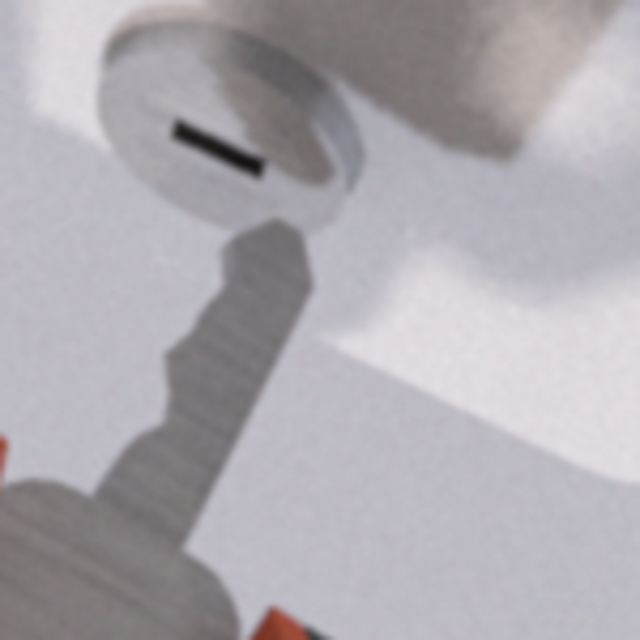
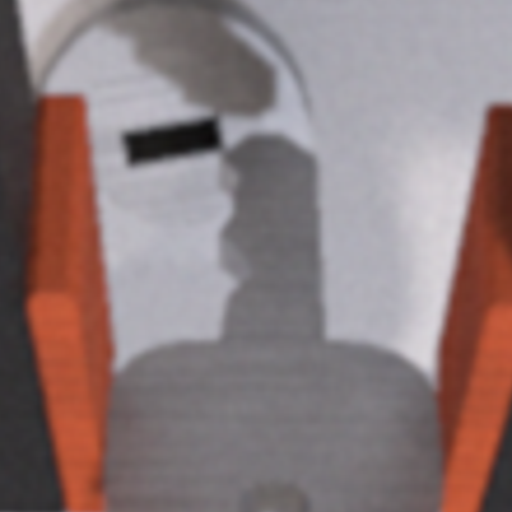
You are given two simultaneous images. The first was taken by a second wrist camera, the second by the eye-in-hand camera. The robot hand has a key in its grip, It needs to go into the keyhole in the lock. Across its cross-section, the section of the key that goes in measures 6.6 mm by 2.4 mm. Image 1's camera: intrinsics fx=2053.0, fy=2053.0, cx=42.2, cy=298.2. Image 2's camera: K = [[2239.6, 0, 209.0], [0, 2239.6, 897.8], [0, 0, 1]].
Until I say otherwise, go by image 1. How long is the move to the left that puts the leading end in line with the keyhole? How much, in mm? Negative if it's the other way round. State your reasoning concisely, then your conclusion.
Leading end at (284, 230), keyhole at (218, 148)
Gap along the axis ≈ 3.7 mm
Pushed straight in, it lands at (306, 188)
Its miss has a component of 95.8 px to the right
Scale that way ≈ 14.96 px/mm
Offset = 95.8 / 14.96 = 6.4 mm
So: 6.4
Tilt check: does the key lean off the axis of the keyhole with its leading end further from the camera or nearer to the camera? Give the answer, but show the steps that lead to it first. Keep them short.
If it were straight, the key would be seen about 58° from end-on
It's seen about 63° from end-on
Its rear end leans 63 - 58 = 5° further from the camera, so its leading end points nearer to the camera
So: Nearer
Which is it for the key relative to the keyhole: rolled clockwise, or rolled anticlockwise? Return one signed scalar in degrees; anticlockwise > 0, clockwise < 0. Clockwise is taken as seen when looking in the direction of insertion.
-12
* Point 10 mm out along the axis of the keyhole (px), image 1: (156, 261)
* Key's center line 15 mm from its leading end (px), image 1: (187, 419)
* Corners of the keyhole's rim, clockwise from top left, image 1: (176, 116), (268, 160), (261, 181), (169, 137)
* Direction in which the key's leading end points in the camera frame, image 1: [0.45, -0.81, 0.38]
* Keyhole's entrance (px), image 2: (172, 141)
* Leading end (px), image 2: (265, 147)
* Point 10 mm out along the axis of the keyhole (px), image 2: (167, 213)
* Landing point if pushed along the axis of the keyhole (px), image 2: (265, 121)
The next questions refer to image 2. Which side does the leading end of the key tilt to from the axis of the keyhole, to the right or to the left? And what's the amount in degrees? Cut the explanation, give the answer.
1 degree left
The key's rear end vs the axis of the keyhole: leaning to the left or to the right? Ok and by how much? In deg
1 degree right
